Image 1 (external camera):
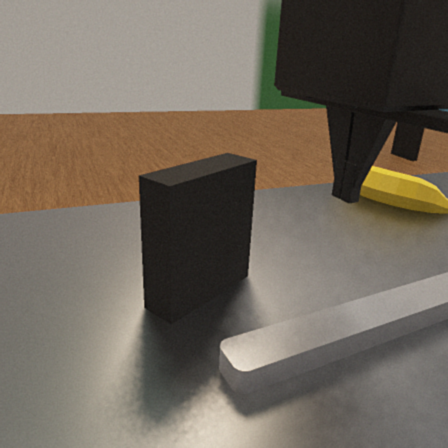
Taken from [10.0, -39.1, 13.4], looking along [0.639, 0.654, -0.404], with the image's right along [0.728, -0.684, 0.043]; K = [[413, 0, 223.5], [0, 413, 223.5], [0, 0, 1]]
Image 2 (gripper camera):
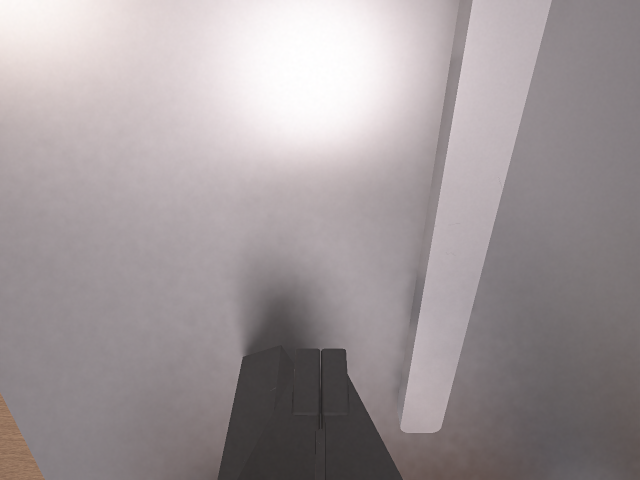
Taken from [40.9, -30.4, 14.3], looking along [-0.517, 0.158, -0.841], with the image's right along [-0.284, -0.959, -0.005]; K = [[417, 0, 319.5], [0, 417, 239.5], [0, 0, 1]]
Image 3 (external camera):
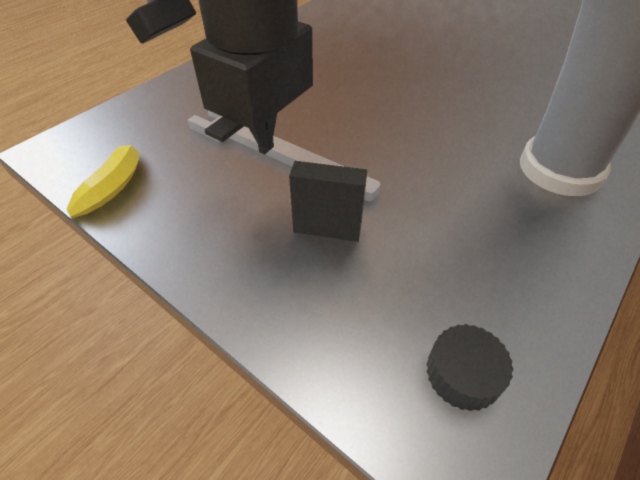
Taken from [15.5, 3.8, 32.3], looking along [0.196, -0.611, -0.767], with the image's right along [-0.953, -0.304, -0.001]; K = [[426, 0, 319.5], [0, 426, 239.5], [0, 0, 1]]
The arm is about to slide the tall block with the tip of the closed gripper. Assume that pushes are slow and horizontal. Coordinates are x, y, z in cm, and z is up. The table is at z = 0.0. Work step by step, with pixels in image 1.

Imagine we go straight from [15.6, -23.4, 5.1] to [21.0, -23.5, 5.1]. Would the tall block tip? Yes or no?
Center of mass: [201, 233]
Path: [56, 252] to [164, 221]
The push is 5.1 cm up, and the edge of the base is 3.4 cm past the center of mass.
Tipping takes table friction over about 0.7, and most tables have less.
Answer: No
